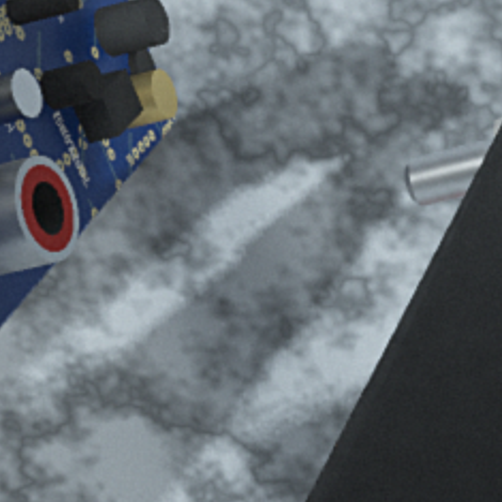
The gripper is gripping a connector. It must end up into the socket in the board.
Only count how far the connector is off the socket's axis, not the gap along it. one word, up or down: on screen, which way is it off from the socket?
down
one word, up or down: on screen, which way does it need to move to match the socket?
up
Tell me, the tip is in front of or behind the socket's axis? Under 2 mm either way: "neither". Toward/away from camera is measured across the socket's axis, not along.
Behind
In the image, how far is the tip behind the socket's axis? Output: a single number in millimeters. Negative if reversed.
2.4
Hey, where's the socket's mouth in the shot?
[48, 208]
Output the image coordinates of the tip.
[410, 183]
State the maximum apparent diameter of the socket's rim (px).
56
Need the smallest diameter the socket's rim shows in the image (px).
31
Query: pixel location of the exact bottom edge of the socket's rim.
[54, 235]
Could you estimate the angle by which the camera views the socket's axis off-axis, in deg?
59
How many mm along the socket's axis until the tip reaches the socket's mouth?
40.2 mm
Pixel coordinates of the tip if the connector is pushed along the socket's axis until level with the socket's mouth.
[72, 261]
